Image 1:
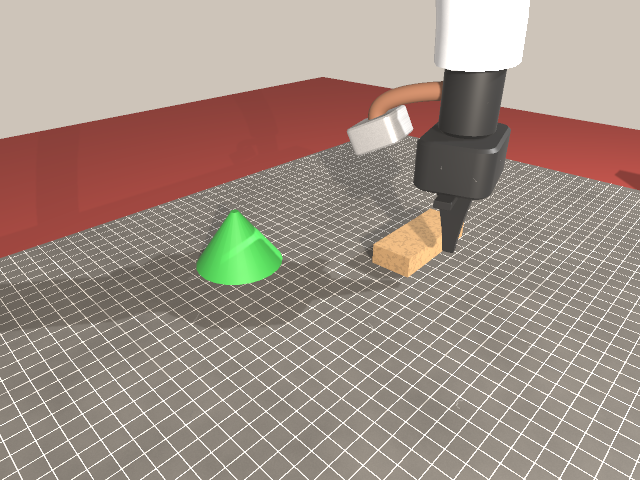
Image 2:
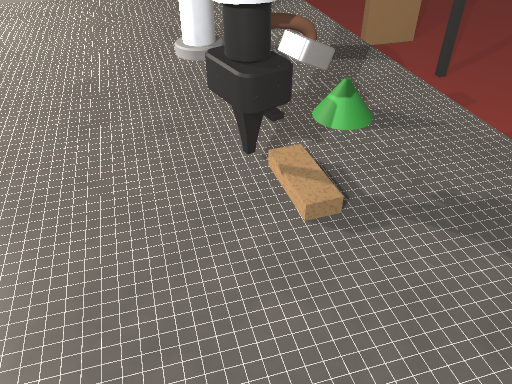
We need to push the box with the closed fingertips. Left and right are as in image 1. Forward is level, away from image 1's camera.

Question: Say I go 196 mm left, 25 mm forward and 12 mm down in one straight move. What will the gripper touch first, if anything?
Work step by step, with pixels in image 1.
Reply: Path of the gripper's tip: [448, 250] to [230, 248]
Height above the table: 33 mm to 21 mm
After 168 mm, a finger hits the cone at [259, 244].
Answer: The cone
